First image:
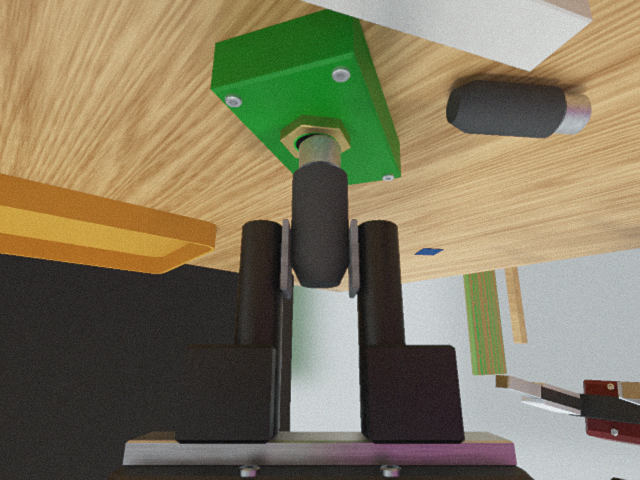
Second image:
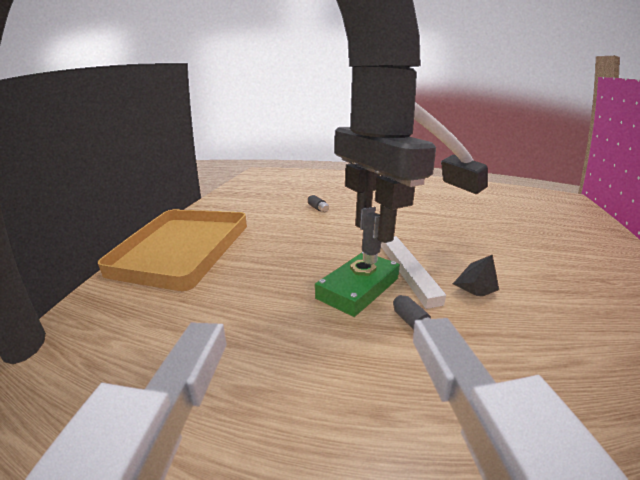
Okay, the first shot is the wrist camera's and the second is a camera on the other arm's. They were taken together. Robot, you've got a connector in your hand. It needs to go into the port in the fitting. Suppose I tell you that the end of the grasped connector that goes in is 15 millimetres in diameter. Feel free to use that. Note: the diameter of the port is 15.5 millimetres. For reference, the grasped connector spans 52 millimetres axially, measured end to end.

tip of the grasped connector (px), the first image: (320, 143)
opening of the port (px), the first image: (315, 145)
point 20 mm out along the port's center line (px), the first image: (314, 193)
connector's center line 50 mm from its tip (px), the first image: (320, 278)
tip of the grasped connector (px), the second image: (369, 262)
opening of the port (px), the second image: (363, 265)
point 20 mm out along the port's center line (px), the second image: (364, 248)
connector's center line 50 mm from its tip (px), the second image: (373, 217)
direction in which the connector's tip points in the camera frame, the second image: [-0.02, 0.90, 0.44]
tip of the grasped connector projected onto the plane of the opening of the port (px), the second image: (369, 264)
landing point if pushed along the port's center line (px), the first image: (320, 135)

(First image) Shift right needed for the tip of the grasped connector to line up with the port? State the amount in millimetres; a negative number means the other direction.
-1.6

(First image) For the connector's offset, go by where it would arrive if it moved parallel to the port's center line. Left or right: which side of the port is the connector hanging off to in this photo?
right

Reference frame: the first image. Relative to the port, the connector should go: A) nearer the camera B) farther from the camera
B

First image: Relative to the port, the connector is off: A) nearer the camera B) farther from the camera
A

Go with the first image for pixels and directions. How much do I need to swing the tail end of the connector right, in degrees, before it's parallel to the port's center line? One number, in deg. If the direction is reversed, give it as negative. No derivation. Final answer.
-0.7

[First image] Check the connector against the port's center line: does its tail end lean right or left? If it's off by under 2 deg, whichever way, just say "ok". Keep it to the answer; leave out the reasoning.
ok

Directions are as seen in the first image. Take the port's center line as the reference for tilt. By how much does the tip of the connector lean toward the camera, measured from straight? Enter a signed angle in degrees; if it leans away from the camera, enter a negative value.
-1.7°
